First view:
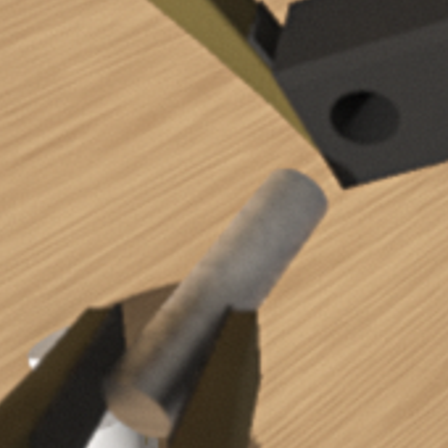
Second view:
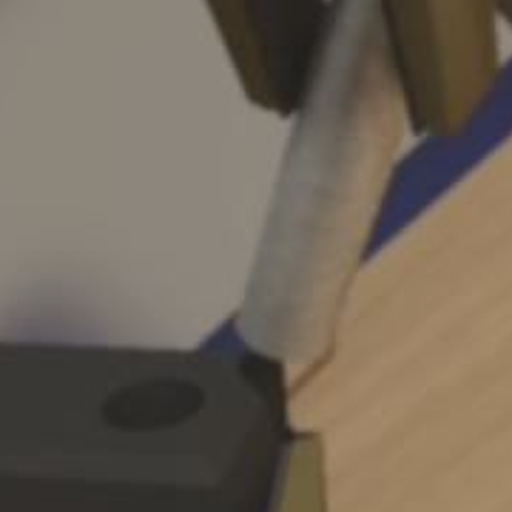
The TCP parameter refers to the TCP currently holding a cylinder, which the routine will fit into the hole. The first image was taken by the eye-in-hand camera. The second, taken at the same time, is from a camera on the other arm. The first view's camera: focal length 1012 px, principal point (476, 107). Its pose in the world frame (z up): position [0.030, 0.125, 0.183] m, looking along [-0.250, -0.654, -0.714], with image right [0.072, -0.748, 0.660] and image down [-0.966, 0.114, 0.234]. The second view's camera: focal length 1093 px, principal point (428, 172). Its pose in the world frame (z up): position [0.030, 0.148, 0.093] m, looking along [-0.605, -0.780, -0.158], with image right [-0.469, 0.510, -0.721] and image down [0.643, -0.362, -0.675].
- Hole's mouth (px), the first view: (364, 118)
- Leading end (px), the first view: (297, 195)
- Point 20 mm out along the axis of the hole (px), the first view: (350, 231)
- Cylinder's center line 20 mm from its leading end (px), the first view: (212, 307)
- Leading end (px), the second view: (284, 329)
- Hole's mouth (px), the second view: (153, 403)
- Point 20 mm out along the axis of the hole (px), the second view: (130, 193)
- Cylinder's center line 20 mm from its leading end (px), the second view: (343, 143)
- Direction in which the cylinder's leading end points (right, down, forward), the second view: [-0.30, 0.84, 0.45]
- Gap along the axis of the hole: 5.4 mm
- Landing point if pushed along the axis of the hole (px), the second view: (287, 382)
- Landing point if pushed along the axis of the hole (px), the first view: (303, 166)
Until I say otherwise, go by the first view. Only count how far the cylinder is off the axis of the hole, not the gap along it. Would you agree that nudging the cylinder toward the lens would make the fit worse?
No
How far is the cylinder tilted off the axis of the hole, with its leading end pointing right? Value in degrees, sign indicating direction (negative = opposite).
21
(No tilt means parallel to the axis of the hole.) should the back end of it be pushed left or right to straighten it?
right
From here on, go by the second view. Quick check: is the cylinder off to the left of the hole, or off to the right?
It's off to the right.
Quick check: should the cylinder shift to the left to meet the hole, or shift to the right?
It should shift to the left.
